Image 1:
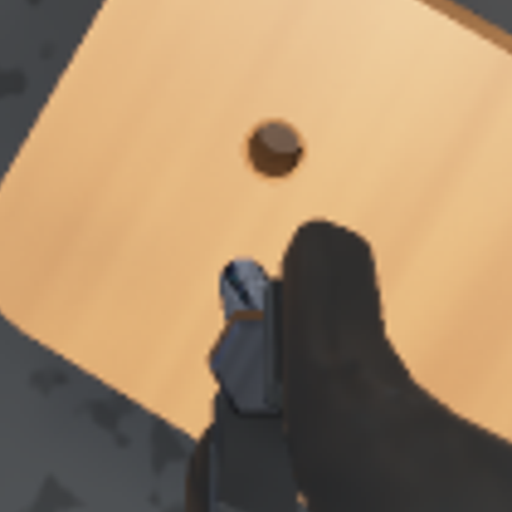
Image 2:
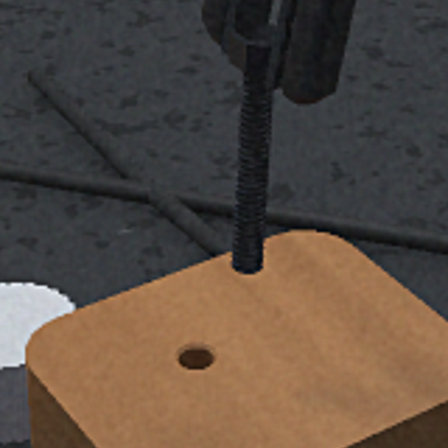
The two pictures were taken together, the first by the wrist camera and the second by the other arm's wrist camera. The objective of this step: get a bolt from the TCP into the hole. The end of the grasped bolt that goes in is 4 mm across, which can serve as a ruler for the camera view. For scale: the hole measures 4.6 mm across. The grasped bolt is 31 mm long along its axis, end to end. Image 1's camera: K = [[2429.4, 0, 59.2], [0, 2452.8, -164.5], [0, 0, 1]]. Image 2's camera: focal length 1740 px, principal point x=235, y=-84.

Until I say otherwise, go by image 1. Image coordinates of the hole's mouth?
x=274, y=151
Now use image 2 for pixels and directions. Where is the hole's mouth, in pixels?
x=196, y=356
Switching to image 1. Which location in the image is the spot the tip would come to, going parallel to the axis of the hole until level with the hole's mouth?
x=256, y=249
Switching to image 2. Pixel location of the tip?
x=246, y=266
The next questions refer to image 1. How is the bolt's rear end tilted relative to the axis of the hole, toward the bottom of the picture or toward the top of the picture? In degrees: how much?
down, 1 deg
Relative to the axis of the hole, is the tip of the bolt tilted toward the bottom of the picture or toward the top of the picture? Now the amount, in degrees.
up, 1 deg
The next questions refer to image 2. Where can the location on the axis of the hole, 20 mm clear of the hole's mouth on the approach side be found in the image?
x=192, y=222
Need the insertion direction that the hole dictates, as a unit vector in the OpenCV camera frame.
[0.01, 0.92, 0.39]
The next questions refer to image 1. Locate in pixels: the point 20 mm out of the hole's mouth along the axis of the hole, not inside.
x=261, y=180
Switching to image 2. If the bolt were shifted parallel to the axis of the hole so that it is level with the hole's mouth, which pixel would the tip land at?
x=248, y=381
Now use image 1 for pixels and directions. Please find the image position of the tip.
x=243, y=282
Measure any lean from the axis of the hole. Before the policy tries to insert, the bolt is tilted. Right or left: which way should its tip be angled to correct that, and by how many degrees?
Right, 6 degrees
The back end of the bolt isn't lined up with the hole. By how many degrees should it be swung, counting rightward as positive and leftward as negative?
-6°
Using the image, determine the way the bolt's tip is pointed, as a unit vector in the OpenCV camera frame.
[0.03, 0.00, 1.00]
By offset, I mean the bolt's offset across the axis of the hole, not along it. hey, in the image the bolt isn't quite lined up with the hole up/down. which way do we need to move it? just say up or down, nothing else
up
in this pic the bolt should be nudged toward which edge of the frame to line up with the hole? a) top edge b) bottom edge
a
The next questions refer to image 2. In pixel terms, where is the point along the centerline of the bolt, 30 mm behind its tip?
x=260, y=37
